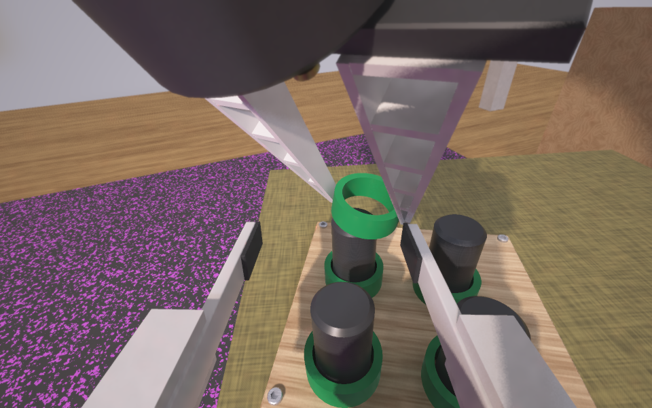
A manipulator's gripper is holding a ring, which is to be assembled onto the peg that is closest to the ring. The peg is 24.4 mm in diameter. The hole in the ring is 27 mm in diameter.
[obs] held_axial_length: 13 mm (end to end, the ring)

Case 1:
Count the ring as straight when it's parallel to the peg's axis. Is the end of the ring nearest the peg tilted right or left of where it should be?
left
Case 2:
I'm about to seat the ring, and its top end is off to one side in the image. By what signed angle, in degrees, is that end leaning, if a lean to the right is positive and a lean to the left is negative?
9.7°
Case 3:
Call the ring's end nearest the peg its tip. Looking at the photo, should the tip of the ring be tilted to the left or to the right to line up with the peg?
To the right.
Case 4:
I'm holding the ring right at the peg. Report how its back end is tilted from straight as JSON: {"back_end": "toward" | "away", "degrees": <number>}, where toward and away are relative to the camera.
{"back_end": "toward", "degrees": 7.7}
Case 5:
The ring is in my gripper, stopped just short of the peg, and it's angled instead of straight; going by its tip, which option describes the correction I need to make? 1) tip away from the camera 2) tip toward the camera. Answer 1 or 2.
2
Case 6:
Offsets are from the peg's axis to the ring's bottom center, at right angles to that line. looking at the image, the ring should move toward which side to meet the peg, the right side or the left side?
the left side
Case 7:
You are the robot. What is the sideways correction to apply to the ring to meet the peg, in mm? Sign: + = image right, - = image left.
-5.0 mm
